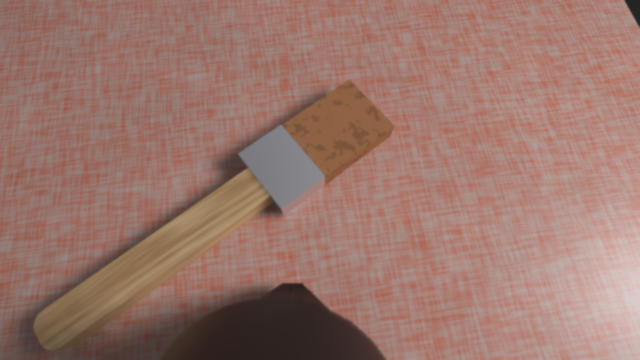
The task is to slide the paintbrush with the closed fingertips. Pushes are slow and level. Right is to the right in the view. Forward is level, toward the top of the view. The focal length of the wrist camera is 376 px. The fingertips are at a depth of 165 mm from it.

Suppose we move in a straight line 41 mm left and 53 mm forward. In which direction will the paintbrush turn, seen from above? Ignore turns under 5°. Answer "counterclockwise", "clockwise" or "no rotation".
clockwise

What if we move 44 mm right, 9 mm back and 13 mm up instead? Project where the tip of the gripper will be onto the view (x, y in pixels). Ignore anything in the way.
[400, 309]

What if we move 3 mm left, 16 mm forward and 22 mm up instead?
[281, 243]
